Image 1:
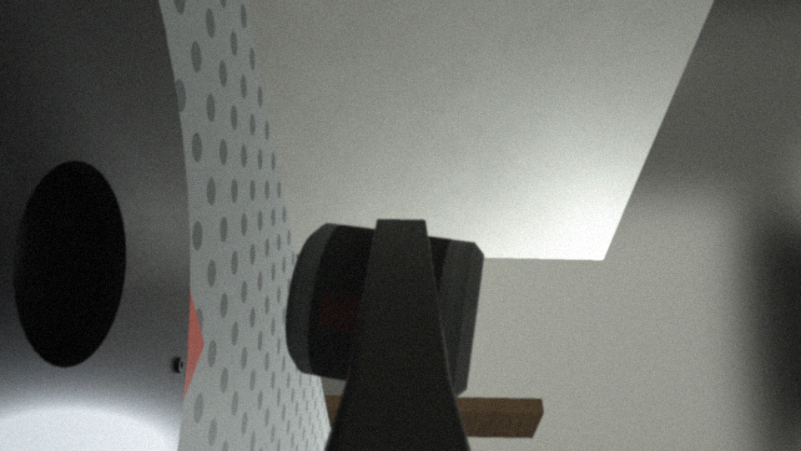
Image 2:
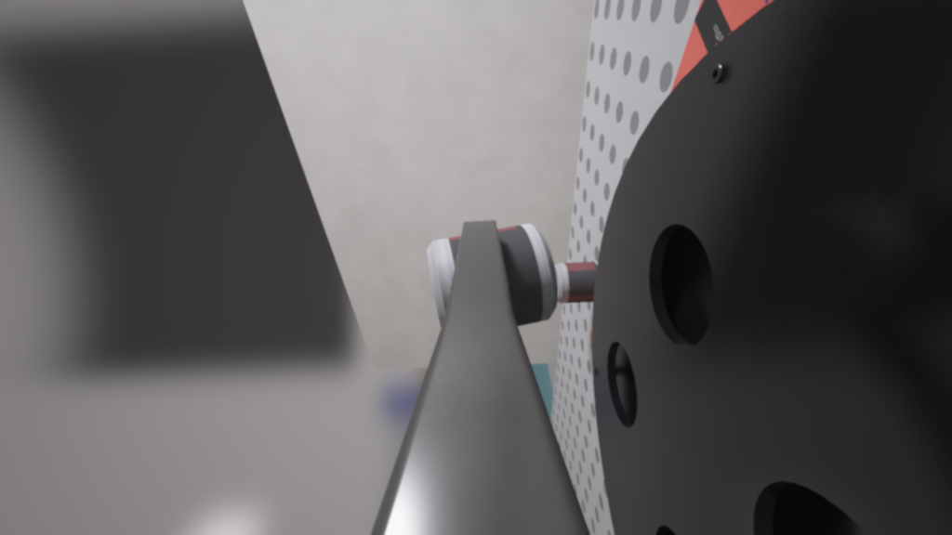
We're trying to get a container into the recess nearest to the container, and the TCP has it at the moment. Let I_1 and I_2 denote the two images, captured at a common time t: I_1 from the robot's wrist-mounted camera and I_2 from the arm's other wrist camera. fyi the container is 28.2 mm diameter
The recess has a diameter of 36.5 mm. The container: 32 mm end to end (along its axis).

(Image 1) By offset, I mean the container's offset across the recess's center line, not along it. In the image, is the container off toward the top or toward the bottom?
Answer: Bottom

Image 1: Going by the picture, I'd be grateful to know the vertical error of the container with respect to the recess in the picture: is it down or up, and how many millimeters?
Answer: Down, 5 mm

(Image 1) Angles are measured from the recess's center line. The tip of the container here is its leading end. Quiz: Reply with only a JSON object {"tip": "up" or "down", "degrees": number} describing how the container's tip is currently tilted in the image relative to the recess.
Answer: {"tip": "up", "degrees": 7}

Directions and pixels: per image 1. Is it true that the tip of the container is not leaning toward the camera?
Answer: Yes

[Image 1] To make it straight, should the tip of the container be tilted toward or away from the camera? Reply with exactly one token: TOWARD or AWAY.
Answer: TOWARD

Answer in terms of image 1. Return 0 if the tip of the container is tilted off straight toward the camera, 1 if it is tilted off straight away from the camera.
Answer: 1

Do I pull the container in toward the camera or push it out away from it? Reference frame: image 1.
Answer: Pull it in toward the camera, 6 mm.

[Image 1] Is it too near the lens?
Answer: No

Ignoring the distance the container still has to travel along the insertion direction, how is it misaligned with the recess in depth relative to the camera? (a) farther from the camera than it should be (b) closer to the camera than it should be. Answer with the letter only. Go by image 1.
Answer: a
